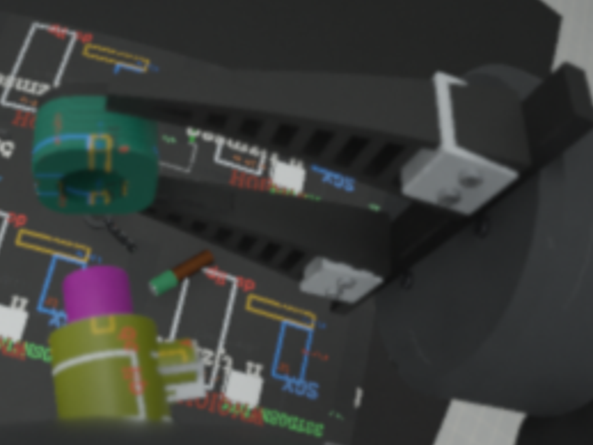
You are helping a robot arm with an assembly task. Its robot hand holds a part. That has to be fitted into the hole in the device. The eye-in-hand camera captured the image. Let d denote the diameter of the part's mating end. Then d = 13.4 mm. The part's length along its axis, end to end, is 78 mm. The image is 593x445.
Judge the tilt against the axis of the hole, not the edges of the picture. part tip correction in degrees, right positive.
7.9
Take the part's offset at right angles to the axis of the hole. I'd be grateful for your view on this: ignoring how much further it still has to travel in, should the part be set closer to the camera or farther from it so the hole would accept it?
closer
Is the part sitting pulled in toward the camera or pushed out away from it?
Pushed out away from the camera, 4 mm.
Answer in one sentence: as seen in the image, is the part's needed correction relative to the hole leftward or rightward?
Its needed correction is leftward.
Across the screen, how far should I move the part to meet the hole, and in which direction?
1 mm to the left
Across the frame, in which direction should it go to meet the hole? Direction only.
left
